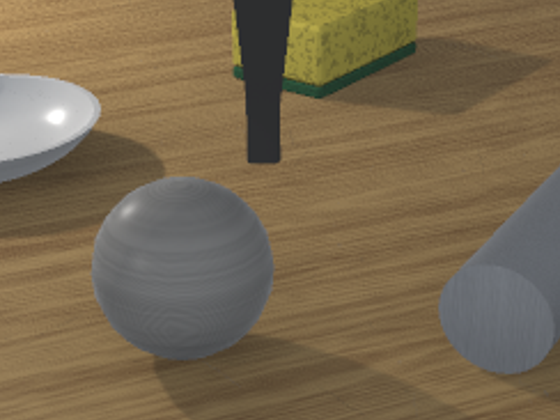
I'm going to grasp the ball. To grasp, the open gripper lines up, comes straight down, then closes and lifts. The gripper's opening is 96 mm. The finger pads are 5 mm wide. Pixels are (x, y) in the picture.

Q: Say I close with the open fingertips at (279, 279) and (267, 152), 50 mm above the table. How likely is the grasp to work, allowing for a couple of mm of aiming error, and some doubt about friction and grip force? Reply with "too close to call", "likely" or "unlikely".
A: unlikely
